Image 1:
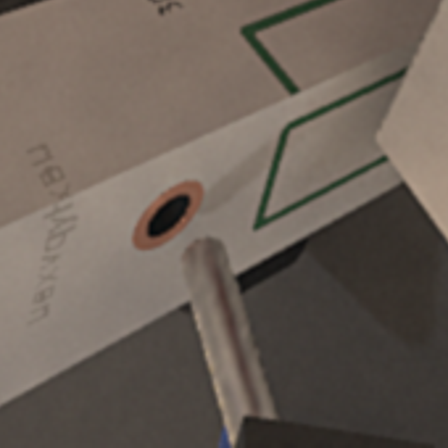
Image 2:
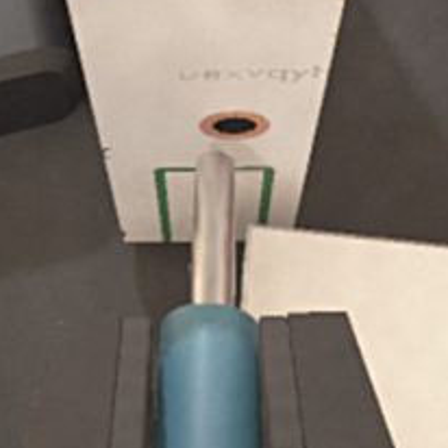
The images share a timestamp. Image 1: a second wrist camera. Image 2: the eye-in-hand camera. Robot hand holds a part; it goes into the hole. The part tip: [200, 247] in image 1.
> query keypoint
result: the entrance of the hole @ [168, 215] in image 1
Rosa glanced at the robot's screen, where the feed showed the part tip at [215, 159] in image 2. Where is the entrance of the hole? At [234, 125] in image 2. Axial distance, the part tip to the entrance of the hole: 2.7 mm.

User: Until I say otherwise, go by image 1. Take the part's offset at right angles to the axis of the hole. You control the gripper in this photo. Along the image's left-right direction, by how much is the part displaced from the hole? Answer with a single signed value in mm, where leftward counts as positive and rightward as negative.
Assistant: -0.7 mm
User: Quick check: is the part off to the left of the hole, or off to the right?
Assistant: It's off to the right.
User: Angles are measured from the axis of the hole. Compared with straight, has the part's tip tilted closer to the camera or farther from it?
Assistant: Farther from the camera.
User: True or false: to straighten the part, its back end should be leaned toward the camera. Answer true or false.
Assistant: false
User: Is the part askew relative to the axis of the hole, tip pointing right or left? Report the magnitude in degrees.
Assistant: 15 deg right
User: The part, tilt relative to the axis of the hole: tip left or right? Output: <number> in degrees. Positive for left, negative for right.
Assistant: -15
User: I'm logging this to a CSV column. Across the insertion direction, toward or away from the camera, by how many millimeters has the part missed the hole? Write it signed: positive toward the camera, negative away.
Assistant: -2.8
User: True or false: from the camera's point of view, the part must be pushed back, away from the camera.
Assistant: False
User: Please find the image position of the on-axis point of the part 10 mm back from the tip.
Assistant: [236, 368]
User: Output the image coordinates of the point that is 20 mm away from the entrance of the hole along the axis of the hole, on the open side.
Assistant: [310, 434]
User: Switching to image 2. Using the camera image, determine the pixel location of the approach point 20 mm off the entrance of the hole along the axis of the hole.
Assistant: [242, 336]
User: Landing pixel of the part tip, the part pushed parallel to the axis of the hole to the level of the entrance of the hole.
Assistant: [214, 134]
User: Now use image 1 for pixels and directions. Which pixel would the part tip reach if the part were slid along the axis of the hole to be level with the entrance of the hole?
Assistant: [183, 222]
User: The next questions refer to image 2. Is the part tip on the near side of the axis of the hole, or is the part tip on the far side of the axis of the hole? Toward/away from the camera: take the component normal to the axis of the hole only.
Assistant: Far side
